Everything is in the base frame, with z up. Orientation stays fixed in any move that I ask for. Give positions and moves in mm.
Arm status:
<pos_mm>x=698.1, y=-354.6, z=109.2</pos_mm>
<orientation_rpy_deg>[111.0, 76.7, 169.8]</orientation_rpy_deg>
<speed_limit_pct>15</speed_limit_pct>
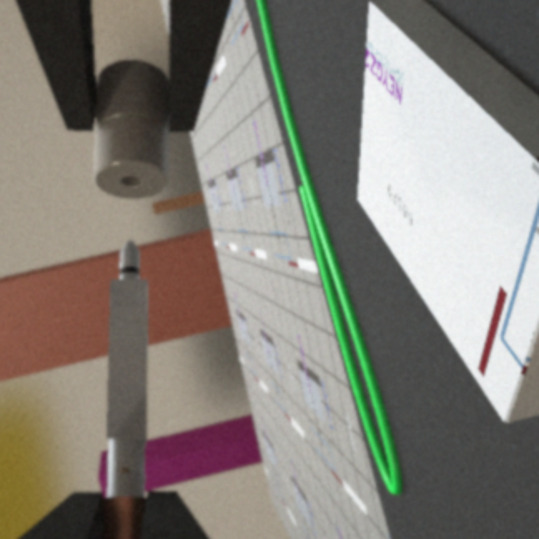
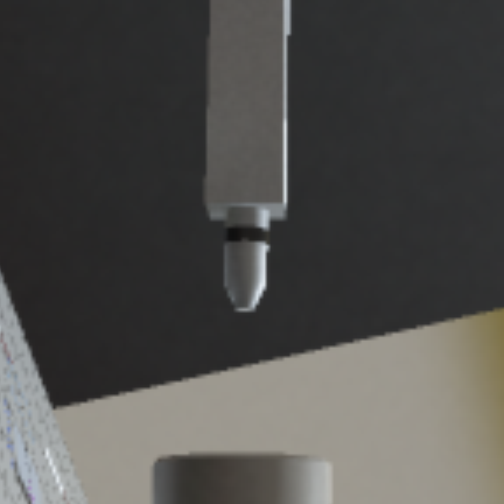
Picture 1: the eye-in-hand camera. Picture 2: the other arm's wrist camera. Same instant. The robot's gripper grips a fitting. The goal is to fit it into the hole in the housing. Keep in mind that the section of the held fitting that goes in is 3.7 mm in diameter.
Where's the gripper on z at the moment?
109.2 mm
